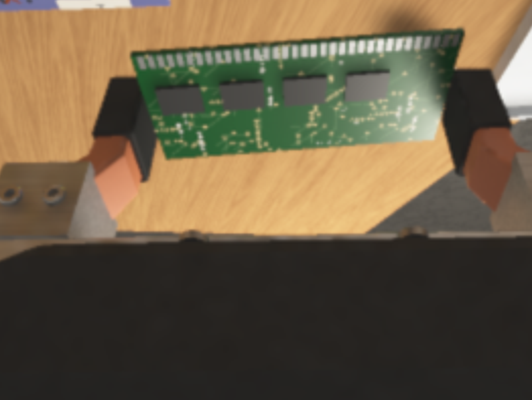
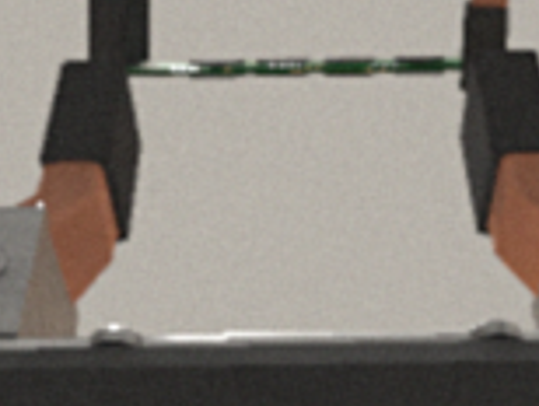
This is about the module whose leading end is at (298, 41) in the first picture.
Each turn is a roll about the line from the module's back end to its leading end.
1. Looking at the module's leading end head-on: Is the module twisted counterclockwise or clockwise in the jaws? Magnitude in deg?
4° counterclockwise
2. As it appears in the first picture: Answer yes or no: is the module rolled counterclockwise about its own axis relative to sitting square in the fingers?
Yes
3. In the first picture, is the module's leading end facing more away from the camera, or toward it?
Toward
